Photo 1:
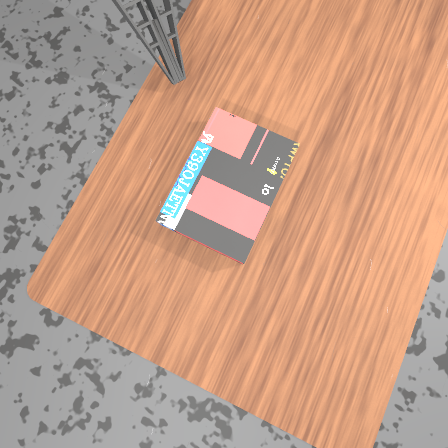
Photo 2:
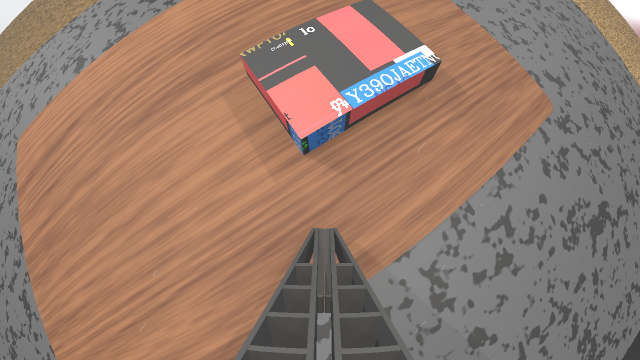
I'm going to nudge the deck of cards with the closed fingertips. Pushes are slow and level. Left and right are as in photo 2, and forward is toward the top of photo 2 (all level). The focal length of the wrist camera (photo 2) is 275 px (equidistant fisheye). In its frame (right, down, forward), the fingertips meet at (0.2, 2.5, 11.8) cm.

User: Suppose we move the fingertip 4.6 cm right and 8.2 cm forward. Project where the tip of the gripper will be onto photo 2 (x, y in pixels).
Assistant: (406, 82)

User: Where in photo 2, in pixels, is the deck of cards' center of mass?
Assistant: (341, 62)

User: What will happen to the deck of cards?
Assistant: It slides, and turns counterclockwise by about 10° (seen from above).
